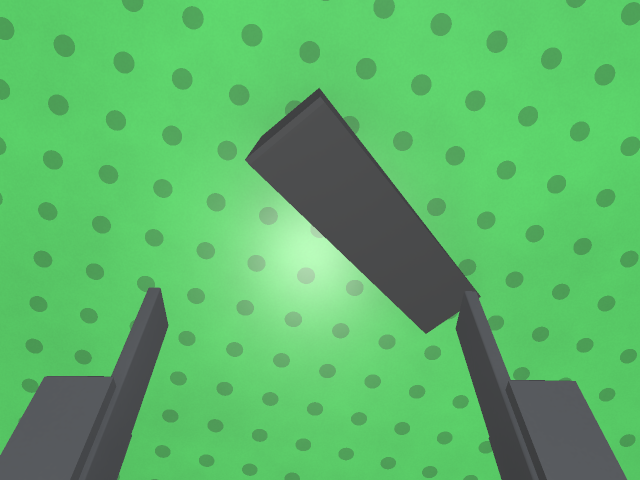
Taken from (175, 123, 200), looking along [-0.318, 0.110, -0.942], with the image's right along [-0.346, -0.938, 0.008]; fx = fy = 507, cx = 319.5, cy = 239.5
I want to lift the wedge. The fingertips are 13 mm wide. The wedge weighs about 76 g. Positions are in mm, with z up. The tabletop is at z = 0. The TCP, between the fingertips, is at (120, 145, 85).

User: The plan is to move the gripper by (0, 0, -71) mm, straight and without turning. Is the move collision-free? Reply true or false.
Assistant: false

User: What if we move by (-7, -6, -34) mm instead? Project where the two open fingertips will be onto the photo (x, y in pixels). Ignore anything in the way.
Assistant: (221, 269) and (453, 272)

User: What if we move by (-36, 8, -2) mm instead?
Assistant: (198, 422) and (462, 424)

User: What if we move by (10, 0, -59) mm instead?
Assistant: (199, 205) and (407, 207)

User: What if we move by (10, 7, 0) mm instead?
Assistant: (122, 282) and (421, 285)

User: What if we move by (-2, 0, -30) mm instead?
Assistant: (195, 266) and (434, 268)

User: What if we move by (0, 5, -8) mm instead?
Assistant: (155, 299) and (431, 302)
